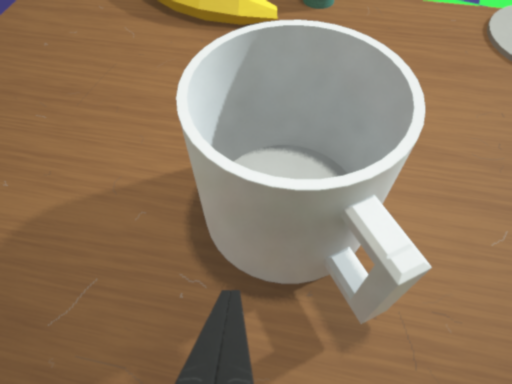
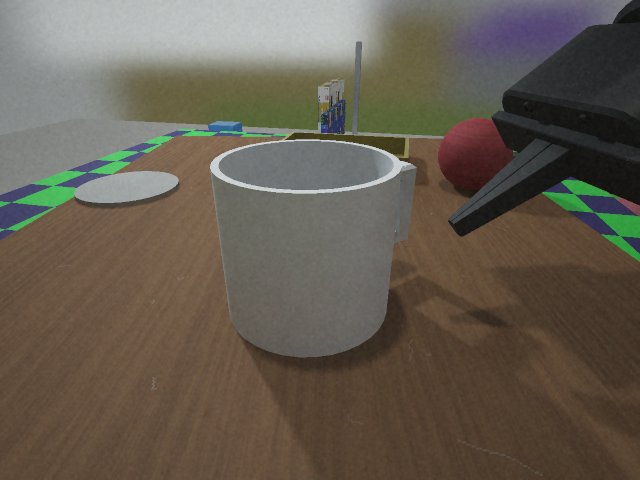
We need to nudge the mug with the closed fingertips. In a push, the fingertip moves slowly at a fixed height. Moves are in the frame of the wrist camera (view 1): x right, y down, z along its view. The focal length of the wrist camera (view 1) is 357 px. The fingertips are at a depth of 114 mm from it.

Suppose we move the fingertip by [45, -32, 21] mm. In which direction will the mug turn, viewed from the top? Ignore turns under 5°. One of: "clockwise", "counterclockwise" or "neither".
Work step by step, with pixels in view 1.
The push goes from [231, 300] to [353, 200].
In view 1, it goes mostly right.
The center of mass is at [295, 177]. Projected to the push's height, it's at [299, 153].
The push's line passes below the center of mass.
Pushing right, below the center of mass, turns it counterclockwise.
Answer: counterclockwise

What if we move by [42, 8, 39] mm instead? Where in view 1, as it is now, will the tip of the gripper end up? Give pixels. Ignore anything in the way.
[335, 292]

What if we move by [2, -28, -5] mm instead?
[236, 213]

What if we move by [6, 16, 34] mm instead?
[252, 313]

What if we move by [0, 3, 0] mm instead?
[231, 311]

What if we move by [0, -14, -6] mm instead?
[230, 259]

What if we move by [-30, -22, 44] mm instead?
[170, 221]

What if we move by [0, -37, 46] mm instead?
[238, 186]
